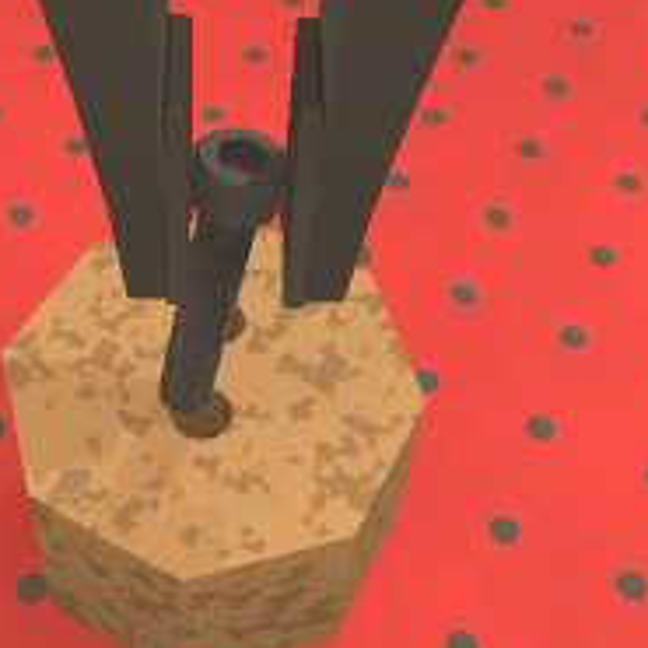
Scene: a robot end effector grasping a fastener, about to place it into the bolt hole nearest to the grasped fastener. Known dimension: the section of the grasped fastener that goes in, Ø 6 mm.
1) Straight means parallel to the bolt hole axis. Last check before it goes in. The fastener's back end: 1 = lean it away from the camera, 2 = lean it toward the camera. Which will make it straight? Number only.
2
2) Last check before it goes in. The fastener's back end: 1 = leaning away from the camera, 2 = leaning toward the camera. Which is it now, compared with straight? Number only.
1
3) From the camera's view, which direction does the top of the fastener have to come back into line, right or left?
Left
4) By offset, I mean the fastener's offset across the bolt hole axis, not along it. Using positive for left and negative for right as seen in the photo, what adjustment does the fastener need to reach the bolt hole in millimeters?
-1.9 mm
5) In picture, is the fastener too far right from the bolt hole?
No
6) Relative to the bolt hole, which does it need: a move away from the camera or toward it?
toward
